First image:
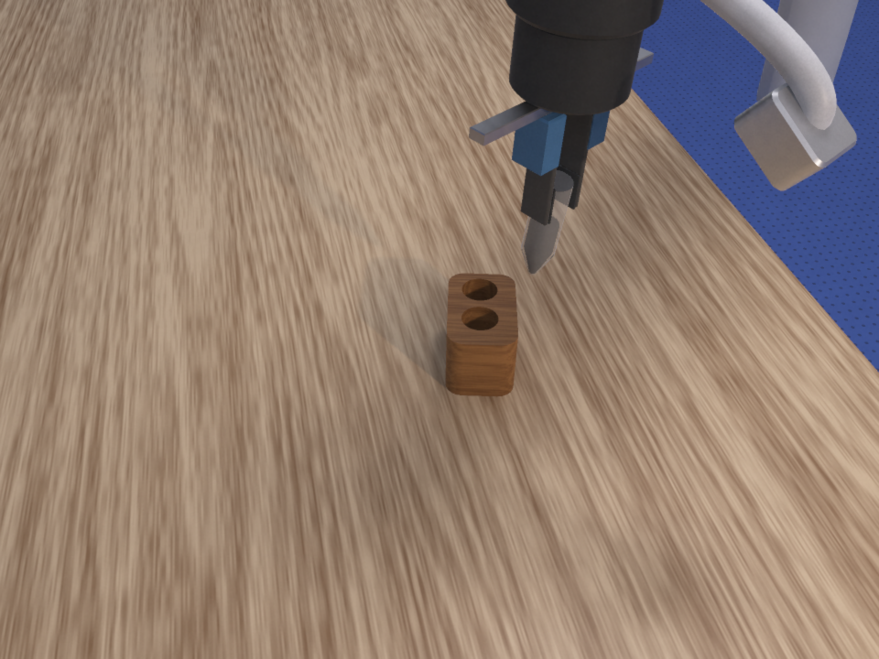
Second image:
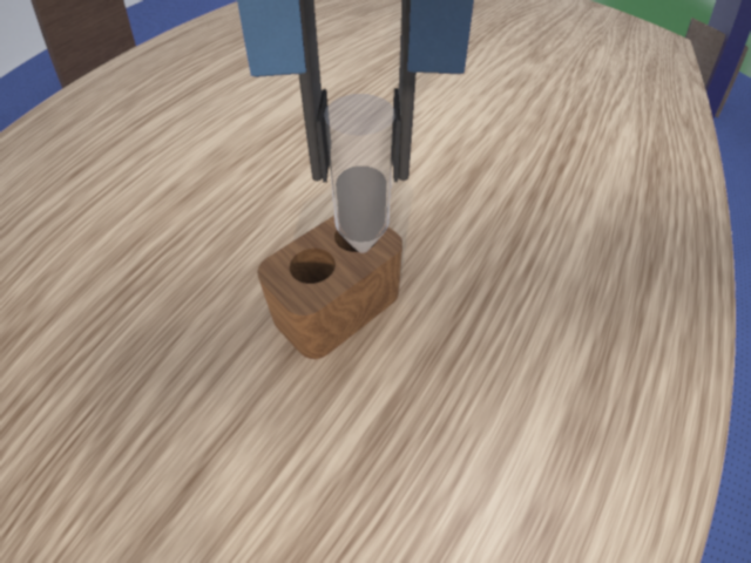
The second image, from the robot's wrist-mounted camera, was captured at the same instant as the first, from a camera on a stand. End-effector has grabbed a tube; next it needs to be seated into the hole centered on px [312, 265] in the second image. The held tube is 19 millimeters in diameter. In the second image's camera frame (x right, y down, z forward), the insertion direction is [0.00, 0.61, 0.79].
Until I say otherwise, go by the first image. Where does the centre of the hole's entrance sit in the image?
[480, 318]
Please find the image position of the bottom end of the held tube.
[532, 272]
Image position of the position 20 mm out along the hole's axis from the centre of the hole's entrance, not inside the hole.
[481, 291]
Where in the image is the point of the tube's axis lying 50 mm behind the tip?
[550, 201]
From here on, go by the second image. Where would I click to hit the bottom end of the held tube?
[362, 247]
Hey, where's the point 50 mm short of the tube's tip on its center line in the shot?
[360, 150]
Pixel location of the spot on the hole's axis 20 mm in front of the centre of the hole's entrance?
[307, 235]
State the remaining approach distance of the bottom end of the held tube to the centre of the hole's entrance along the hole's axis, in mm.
29.4 mm
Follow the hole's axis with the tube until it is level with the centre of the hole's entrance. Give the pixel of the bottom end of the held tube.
[364, 293]
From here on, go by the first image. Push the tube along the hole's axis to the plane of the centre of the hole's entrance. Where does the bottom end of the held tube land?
[528, 312]
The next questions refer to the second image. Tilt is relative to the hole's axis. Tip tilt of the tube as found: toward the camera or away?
As found, the tip is tilted 8° away from the camera.
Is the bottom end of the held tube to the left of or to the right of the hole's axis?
right
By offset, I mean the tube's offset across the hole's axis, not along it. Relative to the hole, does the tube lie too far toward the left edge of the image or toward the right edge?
It lies too far toward the right edge.
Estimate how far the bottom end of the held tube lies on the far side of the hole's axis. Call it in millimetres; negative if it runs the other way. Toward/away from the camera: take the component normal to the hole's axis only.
-19.1
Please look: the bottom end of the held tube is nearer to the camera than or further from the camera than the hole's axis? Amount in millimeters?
nearer, 19.1 mm
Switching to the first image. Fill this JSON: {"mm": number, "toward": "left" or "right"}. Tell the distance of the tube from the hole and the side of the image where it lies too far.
{"mm": 27.6, "toward": "right"}
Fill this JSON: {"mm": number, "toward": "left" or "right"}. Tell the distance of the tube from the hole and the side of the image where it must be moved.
{"mm": 27.6, "toward": "left"}
